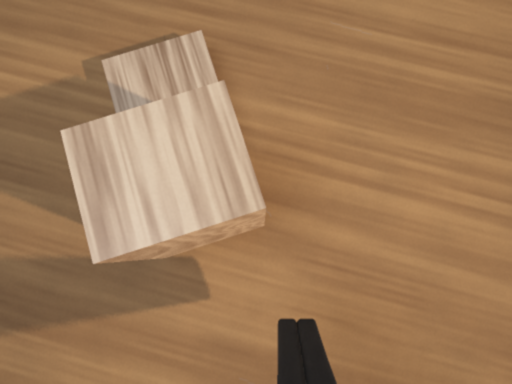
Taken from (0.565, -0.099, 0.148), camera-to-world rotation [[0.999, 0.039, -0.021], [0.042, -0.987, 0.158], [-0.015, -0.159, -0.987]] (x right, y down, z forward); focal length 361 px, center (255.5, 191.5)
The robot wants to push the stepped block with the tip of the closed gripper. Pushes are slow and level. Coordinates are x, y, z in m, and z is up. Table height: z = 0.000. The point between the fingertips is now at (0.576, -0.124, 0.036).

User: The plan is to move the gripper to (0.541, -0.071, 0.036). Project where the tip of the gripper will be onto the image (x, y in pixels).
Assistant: (191, 157)

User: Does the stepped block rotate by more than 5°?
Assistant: Yes

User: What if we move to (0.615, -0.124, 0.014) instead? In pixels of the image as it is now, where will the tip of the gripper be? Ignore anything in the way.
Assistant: (399, 326)

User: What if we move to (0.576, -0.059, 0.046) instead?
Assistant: (304, 113)

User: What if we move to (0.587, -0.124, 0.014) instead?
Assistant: (322, 323)

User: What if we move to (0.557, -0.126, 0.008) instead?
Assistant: (237, 323)

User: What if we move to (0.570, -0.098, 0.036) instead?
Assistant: (277, 248)
